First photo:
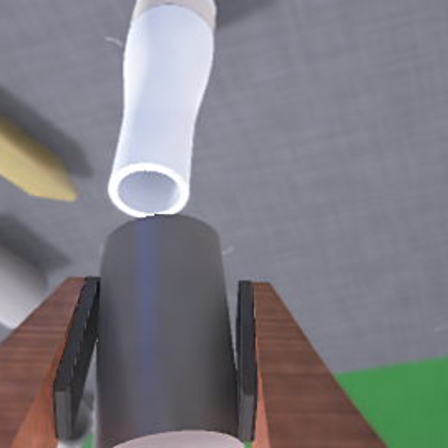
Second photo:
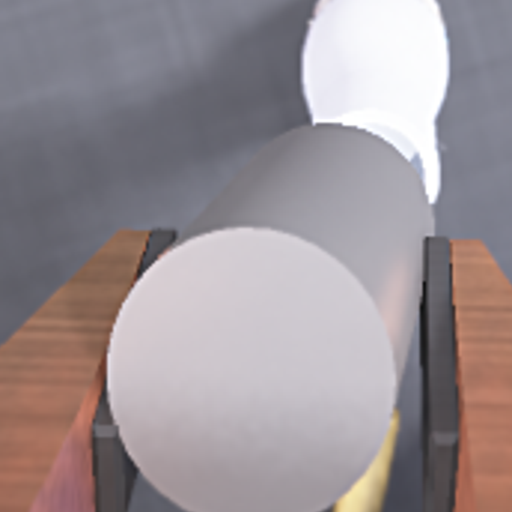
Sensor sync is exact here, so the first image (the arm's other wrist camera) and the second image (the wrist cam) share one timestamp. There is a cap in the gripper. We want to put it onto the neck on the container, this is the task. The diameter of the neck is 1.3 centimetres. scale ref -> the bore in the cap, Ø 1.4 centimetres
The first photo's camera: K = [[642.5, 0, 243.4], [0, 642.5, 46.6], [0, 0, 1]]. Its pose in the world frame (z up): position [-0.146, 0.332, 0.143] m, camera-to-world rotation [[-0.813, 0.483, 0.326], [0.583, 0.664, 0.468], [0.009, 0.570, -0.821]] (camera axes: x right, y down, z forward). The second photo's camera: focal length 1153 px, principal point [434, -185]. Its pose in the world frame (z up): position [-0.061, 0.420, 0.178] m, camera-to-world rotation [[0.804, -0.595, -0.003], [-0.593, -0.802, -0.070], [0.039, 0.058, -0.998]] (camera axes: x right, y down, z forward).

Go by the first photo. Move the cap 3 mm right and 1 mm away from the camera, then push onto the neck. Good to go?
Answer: No. That move goes the wrong way. Tilt the cap's tail end 8 deg left and 4 deg toward the camera, pivoting on its leading end. Move the cap 3 mm left and 1 mm away from the camera. Then push it straight on.
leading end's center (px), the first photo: [161, 248]
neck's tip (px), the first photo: [148, 192]
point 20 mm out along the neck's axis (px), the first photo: [132, 300]
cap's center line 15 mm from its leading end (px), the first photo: [165, 346]
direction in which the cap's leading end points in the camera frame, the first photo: [-0.13, -0.64, 0.76]
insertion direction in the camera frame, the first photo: [-0.01, -0.57, 0.82]
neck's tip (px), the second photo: [370, 177]
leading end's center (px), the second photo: [330, 227]
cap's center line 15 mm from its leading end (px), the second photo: [295, 293]
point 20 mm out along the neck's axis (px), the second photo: [365, 272]
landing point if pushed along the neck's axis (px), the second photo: [336, 179]
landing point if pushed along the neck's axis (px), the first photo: [167, 192]
